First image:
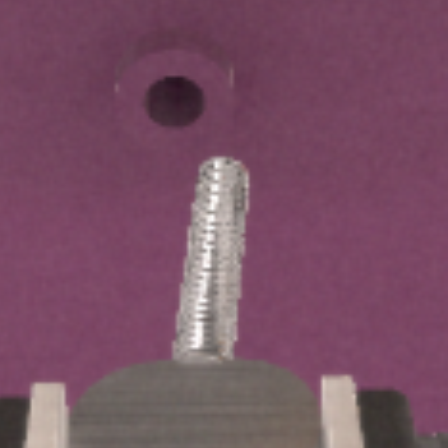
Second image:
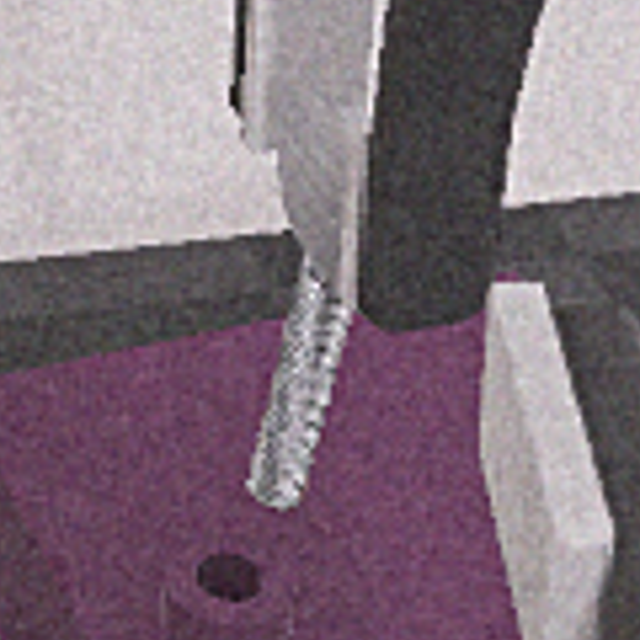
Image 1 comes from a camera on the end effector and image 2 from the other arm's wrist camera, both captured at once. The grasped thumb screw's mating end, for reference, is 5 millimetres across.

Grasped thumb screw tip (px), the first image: [223, 176]
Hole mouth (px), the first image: [174, 102]
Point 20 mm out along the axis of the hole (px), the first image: [174, 222]
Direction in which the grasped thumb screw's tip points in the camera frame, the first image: [0.15, -0.58, 0.80]
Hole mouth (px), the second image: [229, 576]
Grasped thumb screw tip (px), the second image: [275, 489]
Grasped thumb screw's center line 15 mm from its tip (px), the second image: [307, 364]
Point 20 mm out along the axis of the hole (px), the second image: [246, 395]
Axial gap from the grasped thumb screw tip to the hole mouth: 5.0 mm
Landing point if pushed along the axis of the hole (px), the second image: [271, 533]
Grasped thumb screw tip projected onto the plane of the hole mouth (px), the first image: [222, 148]
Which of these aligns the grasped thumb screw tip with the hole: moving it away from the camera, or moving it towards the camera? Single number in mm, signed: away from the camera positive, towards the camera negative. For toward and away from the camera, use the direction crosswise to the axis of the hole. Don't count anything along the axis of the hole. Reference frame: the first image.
-5.4
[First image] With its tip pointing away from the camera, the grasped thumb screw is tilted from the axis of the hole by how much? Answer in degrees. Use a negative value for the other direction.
-4
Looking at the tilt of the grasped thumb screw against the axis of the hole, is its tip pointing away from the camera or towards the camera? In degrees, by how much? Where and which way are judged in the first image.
4 degrees towards
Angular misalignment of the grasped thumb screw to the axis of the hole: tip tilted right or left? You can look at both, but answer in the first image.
Right
